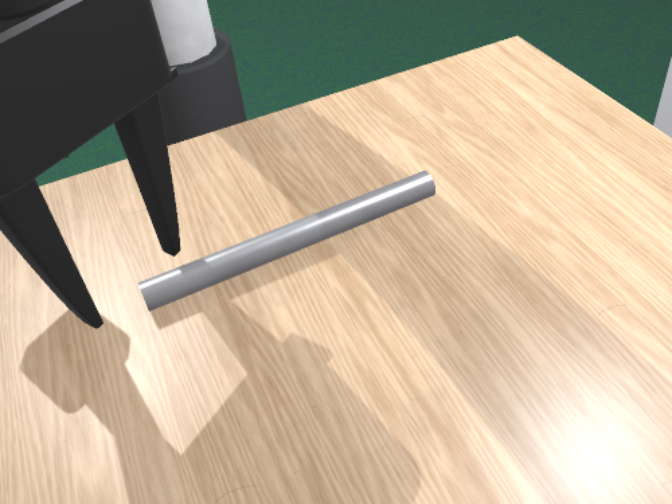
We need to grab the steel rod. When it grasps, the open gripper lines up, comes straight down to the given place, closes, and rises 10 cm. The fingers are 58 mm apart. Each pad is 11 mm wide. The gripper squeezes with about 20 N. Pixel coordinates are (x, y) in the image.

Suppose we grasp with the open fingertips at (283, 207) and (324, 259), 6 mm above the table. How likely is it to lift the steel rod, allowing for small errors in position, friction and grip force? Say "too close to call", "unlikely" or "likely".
likely
